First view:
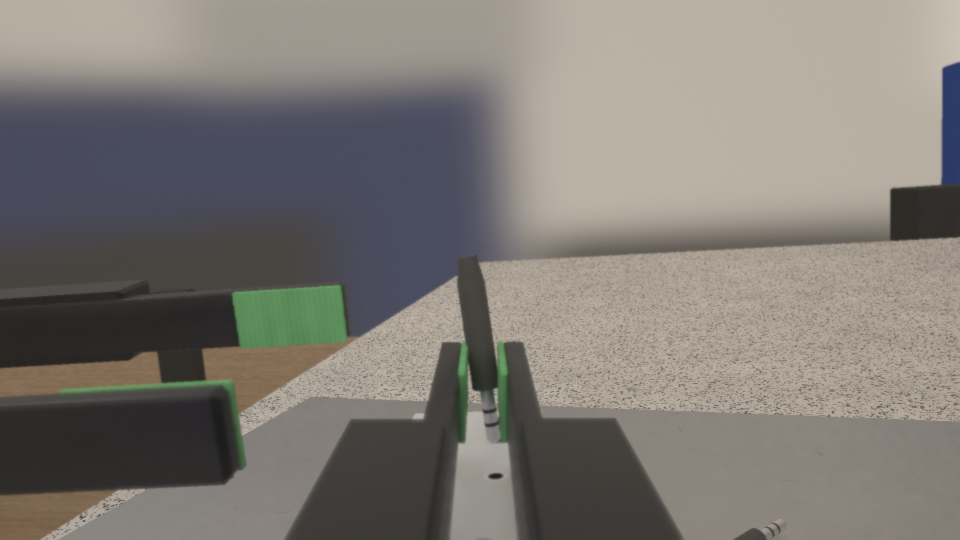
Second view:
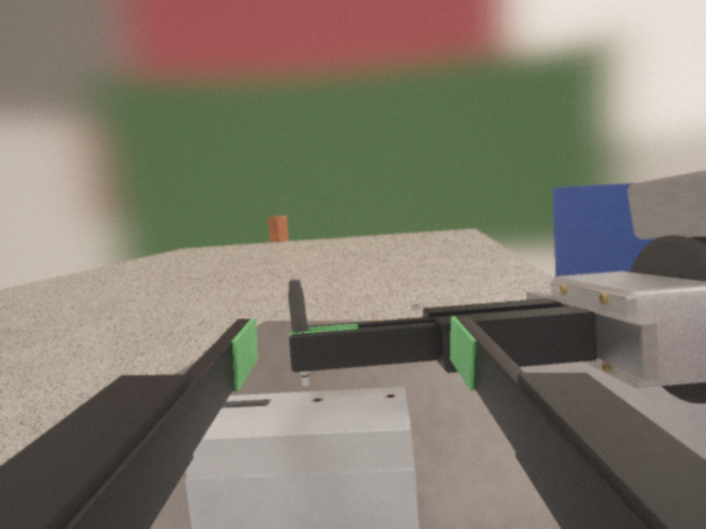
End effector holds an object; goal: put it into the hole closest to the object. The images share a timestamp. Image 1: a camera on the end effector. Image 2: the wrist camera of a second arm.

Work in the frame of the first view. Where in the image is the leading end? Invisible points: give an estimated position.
(493, 440)

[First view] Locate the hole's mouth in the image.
(495, 476)

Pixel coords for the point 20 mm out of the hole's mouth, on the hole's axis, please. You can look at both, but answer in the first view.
(489, 397)

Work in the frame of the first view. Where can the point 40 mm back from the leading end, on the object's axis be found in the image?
(471, 284)

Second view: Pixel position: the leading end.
(306, 384)

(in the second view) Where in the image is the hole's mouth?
(317, 400)

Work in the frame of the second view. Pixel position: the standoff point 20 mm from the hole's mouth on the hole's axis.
(313, 356)

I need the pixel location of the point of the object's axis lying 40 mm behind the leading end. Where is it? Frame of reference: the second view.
(296, 296)

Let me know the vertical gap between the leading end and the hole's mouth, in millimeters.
7.4 mm

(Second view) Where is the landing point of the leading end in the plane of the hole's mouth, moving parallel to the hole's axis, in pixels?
(307, 400)

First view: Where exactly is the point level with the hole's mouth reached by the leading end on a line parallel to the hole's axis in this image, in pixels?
(496, 468)

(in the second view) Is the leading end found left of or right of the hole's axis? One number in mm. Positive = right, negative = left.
-4.4

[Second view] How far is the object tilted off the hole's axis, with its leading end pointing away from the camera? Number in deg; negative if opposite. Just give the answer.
4

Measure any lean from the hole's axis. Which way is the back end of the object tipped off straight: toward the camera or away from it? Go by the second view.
The back end is tipped toward the camera.
